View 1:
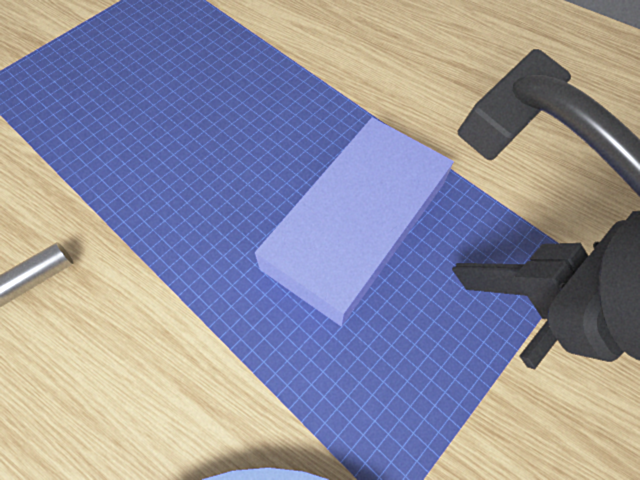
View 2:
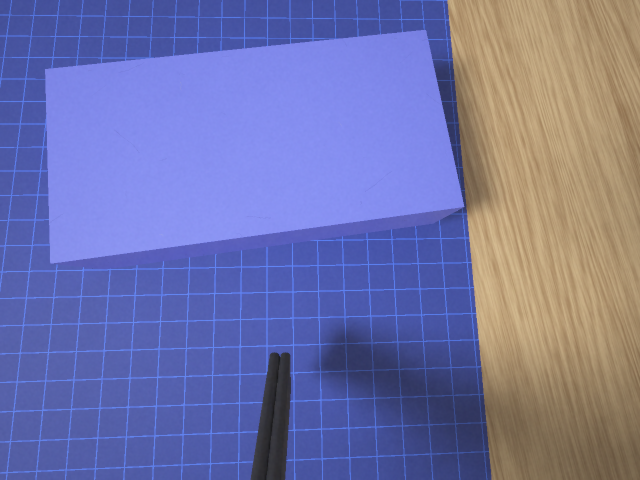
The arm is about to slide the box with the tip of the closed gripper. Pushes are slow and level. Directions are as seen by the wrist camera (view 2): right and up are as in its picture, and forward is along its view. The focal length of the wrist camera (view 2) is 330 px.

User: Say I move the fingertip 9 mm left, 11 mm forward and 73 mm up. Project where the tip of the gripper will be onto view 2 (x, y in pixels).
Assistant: (263, 190)

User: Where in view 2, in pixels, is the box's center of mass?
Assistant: (258, 154)

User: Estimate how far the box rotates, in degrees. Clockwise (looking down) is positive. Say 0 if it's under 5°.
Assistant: 0

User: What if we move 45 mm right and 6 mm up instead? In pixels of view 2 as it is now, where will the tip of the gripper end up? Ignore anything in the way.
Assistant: (396, 357)
